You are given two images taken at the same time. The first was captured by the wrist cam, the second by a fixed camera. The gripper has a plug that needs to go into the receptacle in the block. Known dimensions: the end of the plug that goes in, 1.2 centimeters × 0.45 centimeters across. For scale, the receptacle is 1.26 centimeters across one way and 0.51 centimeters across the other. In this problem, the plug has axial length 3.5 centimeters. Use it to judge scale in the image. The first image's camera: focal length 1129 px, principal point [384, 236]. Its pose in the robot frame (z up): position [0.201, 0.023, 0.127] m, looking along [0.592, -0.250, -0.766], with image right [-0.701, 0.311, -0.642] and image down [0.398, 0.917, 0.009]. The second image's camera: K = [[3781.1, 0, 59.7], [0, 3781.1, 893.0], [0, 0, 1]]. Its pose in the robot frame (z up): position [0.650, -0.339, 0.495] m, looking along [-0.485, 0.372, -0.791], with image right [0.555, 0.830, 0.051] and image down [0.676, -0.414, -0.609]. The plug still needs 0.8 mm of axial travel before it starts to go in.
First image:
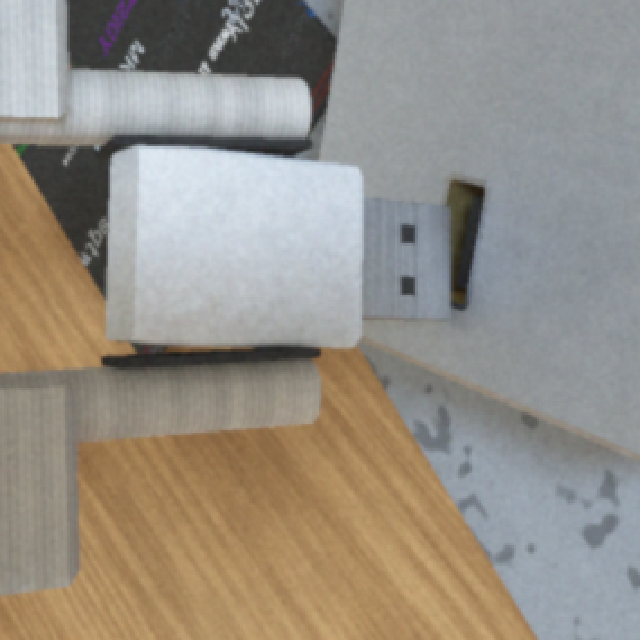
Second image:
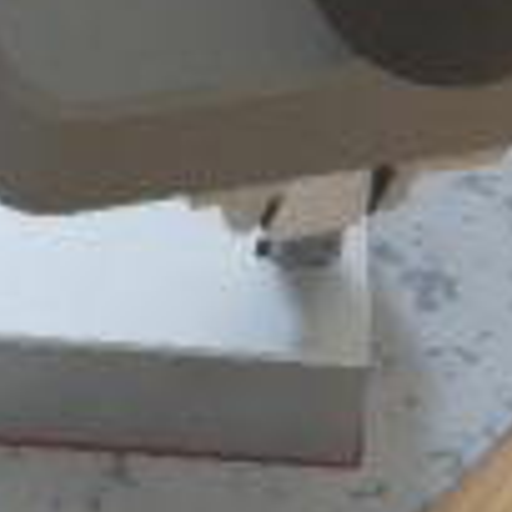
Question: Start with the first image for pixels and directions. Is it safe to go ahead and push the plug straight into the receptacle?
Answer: No. Tilt the plug's back end 3° toward the bottom of the picture and 10° toward the viewer, pivoting on its tip. Turn it 17° clockwise, as seen from its back end. Shift the plug 2 mm toward the top of the picture and 2 mm toward the viewer. Then push it straight in.
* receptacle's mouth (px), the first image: [457, 241]
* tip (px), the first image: [439, 264]
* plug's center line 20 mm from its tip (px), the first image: [273, 253]
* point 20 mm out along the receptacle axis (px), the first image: [314, 239]
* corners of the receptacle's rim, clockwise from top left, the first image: [450, 178], [486, 187], [464, 305], [430, 293]
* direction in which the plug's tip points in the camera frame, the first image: [0.82, 0.06, 0.57]
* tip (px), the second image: [305, 253]
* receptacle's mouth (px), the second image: [289, 250]
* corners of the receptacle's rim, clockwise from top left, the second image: [255, 237], [324, 242], [324, 263], [254, 258]
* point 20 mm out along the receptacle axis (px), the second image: [300, 173]
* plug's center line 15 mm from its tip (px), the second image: [312, 208]
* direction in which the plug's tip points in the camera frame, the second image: [-0.02, 0.37, 0.93]
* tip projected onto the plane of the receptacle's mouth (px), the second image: [305, 257]
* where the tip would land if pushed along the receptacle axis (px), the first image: [444, 264]
